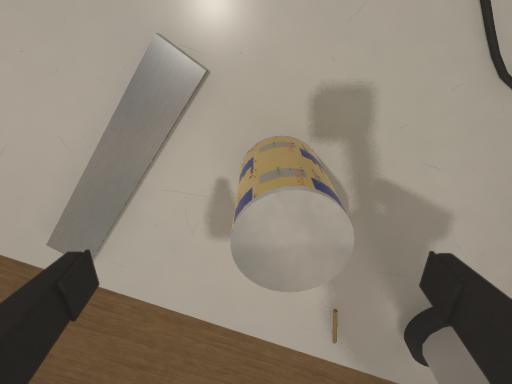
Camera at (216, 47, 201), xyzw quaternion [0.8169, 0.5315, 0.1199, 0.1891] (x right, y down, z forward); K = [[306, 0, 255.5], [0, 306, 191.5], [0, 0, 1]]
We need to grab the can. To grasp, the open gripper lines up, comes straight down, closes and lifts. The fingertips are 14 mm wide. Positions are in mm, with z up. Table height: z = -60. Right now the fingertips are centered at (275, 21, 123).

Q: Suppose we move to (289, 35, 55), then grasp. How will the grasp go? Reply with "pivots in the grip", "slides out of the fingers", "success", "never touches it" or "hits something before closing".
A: never touches it
